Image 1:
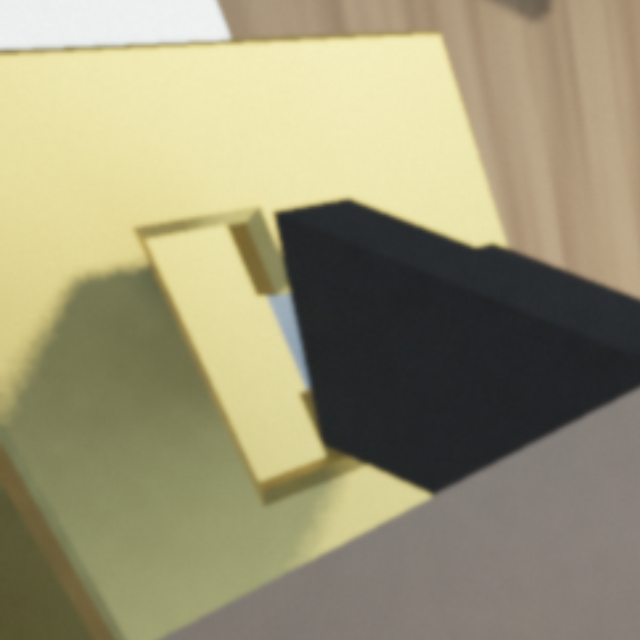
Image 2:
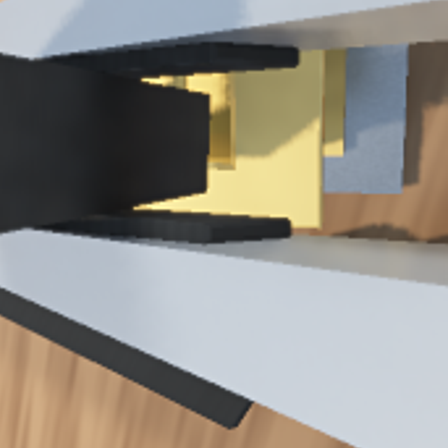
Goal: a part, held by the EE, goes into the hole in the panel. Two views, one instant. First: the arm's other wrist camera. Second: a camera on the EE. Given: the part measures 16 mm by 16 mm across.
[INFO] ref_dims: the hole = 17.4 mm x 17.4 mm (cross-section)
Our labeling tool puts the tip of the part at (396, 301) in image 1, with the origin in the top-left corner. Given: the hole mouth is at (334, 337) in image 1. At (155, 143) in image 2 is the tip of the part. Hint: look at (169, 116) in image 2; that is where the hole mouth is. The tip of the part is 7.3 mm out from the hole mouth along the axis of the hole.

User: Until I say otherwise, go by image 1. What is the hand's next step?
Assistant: Tilt the part's back end 18° toward the top of the picture and 5° to the near side, pivoting on its leading end. Shift the part 2.6 mm toward the bottom of the picture. Then guide it straight in.
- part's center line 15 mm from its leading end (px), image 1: (563, 369)
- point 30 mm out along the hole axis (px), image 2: (124, 175)
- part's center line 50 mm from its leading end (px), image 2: (59, 144)
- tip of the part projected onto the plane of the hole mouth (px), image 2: (165, 130)
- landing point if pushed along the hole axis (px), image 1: (330, 301)

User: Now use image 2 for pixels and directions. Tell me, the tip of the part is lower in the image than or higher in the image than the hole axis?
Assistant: lower

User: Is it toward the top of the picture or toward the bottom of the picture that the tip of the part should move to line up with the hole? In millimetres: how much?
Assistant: up, 2.6 mm

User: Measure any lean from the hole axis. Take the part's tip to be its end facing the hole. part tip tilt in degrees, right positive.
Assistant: 5

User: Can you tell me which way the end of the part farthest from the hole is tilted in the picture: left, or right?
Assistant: Left
